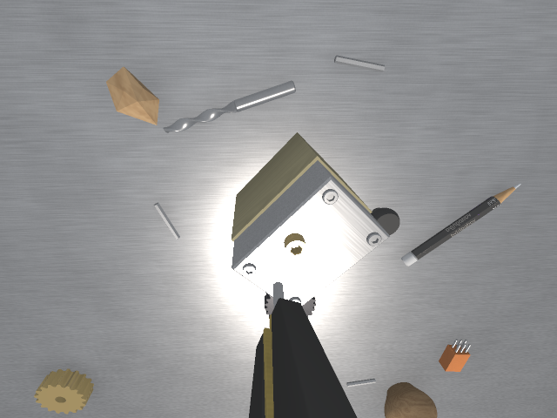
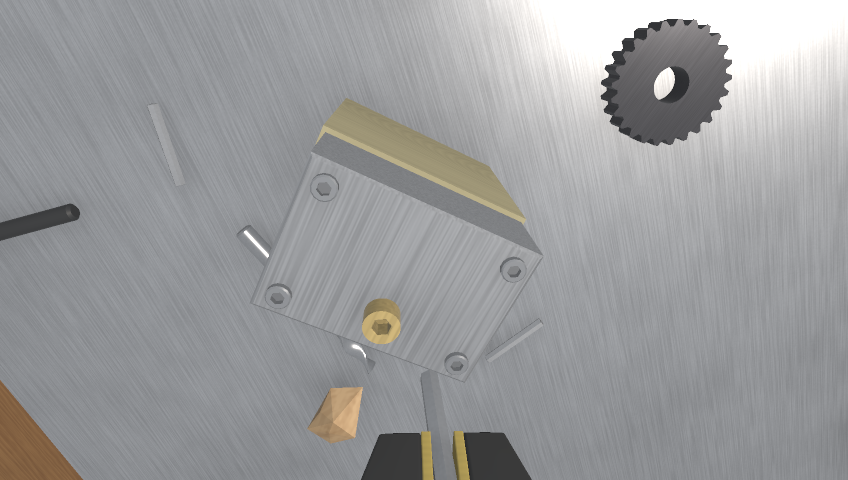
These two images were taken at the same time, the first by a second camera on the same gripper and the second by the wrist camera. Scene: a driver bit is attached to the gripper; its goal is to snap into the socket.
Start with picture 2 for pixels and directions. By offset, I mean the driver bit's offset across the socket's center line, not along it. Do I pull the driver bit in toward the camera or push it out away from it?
Pull it in toward the camera, 5.3 mm.

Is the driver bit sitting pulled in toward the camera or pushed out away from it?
Pushed out away from the camera, 5.3 mm.

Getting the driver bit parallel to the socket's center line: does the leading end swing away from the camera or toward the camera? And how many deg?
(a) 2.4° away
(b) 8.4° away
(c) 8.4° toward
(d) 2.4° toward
a

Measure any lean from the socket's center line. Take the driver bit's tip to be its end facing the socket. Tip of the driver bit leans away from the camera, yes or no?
No

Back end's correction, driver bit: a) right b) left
b

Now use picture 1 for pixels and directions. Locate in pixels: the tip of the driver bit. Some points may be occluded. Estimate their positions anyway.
(278, 285)

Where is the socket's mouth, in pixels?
(296, 250)

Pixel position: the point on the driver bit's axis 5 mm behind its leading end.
(278, 294)

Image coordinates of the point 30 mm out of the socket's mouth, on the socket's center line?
(311, 306)

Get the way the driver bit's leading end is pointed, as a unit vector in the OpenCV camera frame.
[0.00, -0.46, 0.89]

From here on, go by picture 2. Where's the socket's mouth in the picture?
(381, 327)

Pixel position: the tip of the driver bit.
(428, 376)

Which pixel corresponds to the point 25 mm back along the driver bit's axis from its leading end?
(444, 477)

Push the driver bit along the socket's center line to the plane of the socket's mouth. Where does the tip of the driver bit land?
(426, 346)

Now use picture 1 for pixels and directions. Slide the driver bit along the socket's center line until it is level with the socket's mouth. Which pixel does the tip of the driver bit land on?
(275, 267)
